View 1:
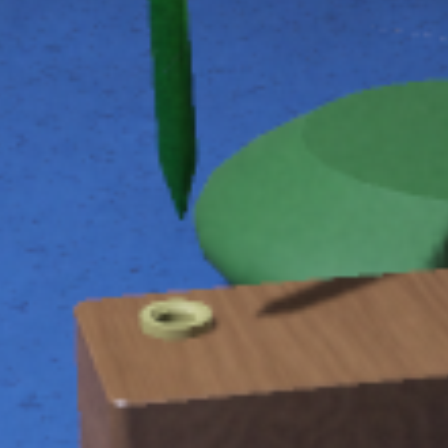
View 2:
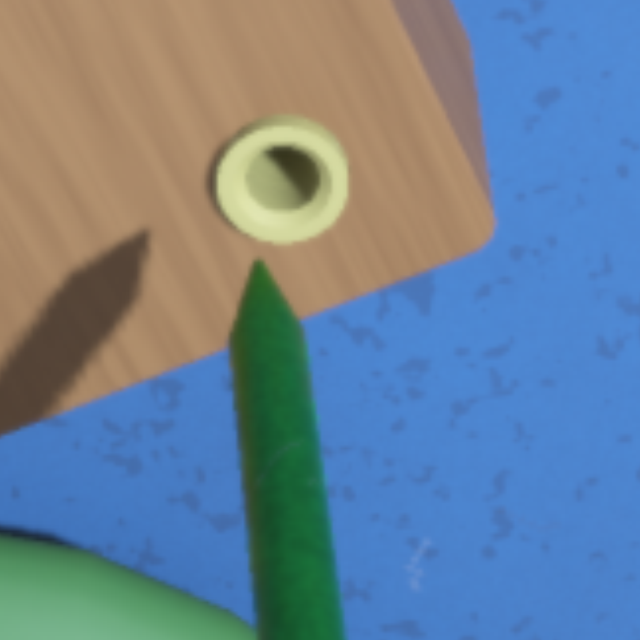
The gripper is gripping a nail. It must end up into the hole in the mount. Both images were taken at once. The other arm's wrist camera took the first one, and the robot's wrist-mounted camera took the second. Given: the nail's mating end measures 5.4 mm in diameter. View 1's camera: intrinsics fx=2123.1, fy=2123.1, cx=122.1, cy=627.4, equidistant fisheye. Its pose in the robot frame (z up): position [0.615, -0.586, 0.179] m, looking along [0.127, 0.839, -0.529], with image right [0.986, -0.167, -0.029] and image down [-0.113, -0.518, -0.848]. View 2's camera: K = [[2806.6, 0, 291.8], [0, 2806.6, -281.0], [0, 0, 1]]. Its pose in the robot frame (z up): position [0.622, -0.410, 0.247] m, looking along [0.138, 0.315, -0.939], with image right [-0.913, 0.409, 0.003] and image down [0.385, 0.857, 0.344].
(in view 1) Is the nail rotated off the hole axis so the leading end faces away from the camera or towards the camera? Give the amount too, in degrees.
Towards, 10.2°

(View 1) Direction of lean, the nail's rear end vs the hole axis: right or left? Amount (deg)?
Left, 2.5°

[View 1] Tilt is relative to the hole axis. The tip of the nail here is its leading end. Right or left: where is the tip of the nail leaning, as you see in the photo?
right

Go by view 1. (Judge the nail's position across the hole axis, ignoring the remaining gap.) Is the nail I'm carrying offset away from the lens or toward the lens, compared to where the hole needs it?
It's offset toward the lens.

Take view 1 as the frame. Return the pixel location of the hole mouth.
(176, 313)

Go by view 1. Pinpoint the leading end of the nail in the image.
(181, 218)

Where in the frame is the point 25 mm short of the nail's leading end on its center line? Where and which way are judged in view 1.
(170, 40)

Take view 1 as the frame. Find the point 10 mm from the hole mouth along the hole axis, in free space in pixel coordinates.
(174, 248)

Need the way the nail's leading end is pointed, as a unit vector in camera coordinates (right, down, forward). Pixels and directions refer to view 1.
[0.07, 0.93, 0.37]

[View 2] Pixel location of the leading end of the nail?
(258, 262)

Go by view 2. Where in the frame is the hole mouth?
(282, 185)

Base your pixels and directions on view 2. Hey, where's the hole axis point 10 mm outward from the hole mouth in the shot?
(282, 253)

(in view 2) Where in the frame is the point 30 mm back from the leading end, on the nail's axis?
(295, 583)

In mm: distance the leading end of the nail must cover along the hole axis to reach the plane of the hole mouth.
15.8 mm

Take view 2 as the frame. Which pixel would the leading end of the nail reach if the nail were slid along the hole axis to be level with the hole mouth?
(259, 153)

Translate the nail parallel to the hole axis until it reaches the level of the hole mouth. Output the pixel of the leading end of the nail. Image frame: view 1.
(183, 322)

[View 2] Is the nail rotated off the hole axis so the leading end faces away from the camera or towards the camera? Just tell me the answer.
Towards

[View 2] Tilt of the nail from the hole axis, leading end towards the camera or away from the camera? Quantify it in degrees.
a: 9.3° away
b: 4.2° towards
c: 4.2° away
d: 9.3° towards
d
